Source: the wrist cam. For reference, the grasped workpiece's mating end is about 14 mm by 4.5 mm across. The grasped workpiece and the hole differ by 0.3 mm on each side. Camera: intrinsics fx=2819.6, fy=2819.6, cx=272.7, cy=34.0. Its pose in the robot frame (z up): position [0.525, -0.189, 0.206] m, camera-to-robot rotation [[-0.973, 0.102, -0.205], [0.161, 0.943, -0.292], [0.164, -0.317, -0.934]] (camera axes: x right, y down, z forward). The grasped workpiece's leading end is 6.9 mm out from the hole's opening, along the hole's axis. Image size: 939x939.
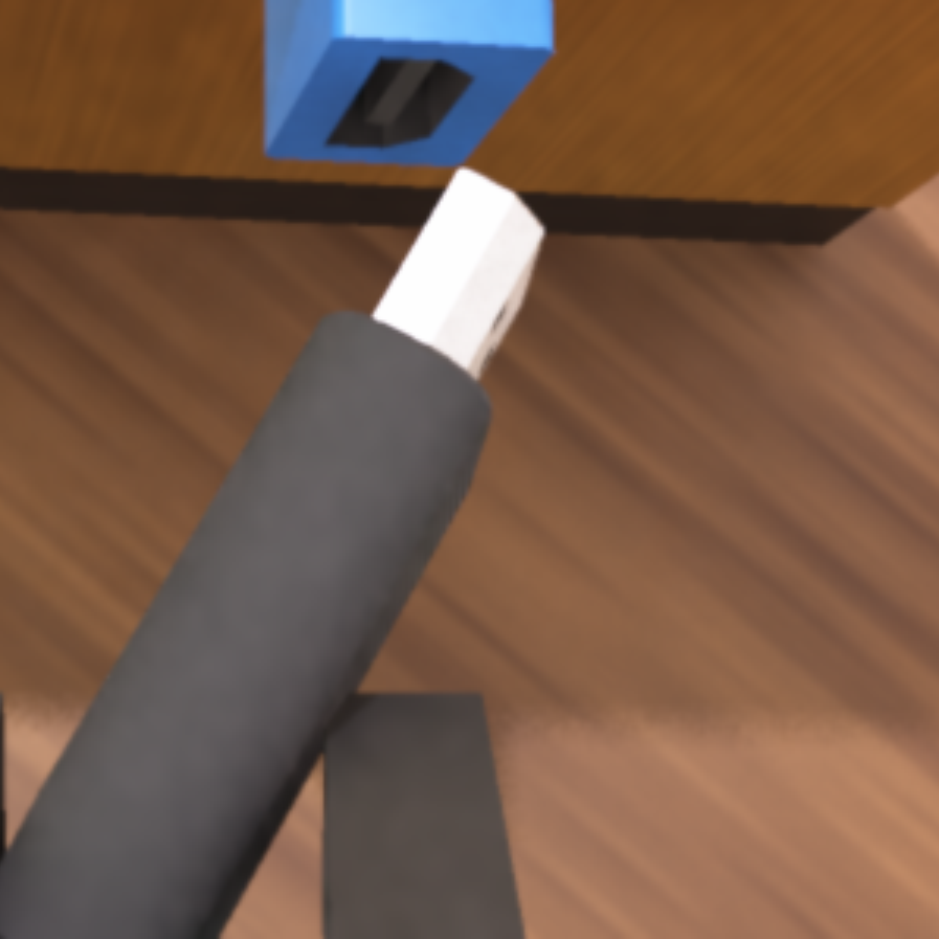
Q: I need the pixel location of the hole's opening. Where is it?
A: [401, 106]
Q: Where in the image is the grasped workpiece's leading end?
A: [492, 242]
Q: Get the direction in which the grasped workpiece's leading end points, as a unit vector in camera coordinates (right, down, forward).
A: [0.50, -0.78, 0.38]
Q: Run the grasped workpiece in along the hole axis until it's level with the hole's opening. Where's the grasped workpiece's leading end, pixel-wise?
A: [489, 102]
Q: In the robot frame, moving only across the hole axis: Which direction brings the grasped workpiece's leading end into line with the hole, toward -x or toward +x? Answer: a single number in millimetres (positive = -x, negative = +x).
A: -4
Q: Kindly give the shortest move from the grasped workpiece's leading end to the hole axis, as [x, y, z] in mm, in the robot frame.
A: [4.0, -0.7, -1.2]
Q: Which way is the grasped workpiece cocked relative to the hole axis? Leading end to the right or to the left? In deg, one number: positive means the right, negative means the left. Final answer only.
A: 29
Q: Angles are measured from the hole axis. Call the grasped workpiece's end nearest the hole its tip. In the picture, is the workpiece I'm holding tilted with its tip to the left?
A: No
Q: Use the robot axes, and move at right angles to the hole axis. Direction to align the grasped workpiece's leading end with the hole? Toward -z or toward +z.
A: -z
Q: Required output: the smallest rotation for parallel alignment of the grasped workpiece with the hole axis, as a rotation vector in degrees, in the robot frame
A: [-1, 0, 30]
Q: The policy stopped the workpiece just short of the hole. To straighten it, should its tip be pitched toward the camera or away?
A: Its tip should be pitched toward the camera.
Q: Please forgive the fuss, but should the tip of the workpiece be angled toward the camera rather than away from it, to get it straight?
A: Yes
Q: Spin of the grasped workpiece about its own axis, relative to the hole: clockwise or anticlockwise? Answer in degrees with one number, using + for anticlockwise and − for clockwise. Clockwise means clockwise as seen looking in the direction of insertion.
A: 10
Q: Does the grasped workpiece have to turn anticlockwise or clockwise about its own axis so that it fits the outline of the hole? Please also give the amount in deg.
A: Clockwise, 10°
